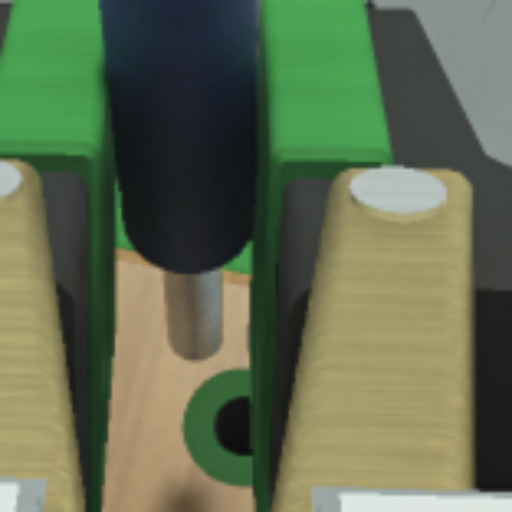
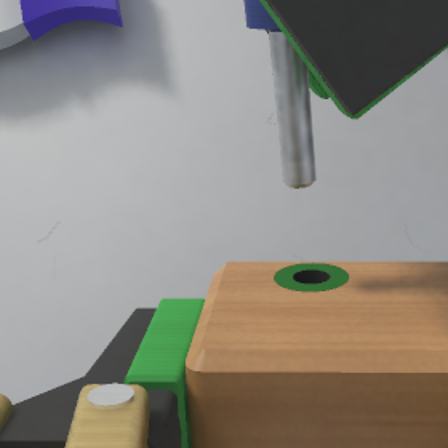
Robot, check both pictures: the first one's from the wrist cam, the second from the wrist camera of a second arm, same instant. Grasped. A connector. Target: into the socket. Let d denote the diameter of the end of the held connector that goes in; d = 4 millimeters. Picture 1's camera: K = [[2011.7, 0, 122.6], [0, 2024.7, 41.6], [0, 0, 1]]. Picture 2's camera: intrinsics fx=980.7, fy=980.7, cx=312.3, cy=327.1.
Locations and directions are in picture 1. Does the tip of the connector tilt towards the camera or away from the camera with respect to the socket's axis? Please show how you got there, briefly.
If it were straight, the connector would be seen about 23° from end-on
It's seen about 26° from end-on
Its back end leans 26 - 23 = 3° away from the camera, so its tip points towards the camera
Answer: Towards
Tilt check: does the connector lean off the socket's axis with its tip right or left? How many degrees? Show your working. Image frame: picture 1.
Tip at [195, 339]
30 mm back along its center line: [184, 112]
If it were straight, that would be at [166, 139]
The difference has a component of 21.3 px right
At about 17.13 px/mm, that's 21.3 / 17.13 = 1.2 mm
Its back end leans asin(1.2 / 30) = 2° that way, so its tip points left
Answer: Left, 2°
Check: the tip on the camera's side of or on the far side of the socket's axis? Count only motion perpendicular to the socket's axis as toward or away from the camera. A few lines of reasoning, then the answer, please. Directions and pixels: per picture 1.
Picture 1: tip at [195, 339], socket at [244, 426]
Picture 2: tip at [299, 184], socket at [311, 277]
Let g be the gap along the axis, d the offset away from picture 1's camera, and s the offset to the right in picture 1
s ≈ -2.7 mm
In picture 1 it looks 6.3 mm out along the axis: 0.34 g + 0.94 d + 0.02 s = 6.3
In picture 2 it looks 10.6 mm out along the axis: 0.92 g - 0.12 d + 0.36 s = 10.6
Solving: g = 12.9 mm, d = 2.1 mm
Answer: Far side
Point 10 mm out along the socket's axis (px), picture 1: [239, 377]
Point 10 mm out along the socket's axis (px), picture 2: [310, 199]
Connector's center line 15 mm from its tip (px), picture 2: [288, 51]
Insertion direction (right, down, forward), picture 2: [0.01, 0.90, 0.43]
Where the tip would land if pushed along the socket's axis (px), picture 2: [301, 287]
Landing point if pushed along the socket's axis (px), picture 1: [205, 404]
